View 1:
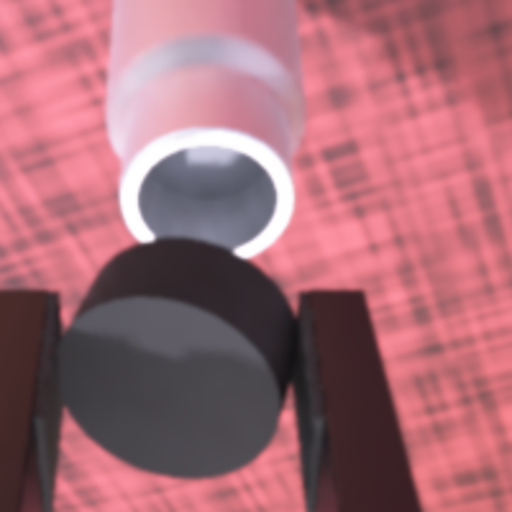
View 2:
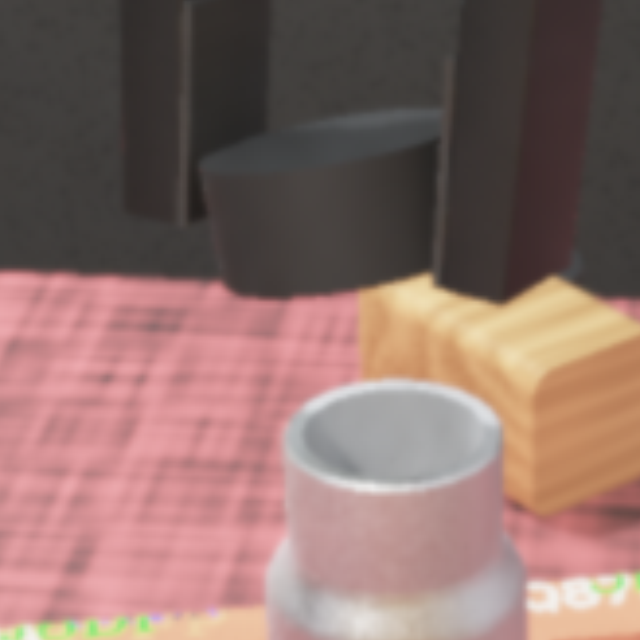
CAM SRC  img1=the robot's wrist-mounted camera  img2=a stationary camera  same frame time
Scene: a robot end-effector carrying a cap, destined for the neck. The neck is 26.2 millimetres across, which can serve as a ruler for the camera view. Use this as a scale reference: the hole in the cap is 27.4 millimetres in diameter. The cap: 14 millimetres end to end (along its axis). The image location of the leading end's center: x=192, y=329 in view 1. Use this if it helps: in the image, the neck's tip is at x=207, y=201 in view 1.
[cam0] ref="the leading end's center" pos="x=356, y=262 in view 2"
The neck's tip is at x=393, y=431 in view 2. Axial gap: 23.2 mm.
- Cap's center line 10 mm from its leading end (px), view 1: x=173, y=373
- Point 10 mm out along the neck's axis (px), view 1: x=207, y=246
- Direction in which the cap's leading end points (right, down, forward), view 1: [0.26, -0.62, 0.74]
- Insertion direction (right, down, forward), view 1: [0.01, -0.74, 0.67]
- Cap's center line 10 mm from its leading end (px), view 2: x=340, y=176
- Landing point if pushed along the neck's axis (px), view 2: x=361, y=440
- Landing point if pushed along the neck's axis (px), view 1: x=192, y=220
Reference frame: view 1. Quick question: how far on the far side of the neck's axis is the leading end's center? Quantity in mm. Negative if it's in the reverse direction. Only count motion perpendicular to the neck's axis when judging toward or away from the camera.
3.7
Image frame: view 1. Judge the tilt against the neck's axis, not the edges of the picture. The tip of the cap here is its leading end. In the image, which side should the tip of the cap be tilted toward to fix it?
Left
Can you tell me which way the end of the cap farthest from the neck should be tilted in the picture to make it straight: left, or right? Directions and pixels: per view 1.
Right
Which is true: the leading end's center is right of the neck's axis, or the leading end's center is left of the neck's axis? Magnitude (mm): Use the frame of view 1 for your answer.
2.2 mm left
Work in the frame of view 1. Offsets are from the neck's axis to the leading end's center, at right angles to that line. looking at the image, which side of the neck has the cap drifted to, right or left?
left
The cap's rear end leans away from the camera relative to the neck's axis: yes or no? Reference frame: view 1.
No
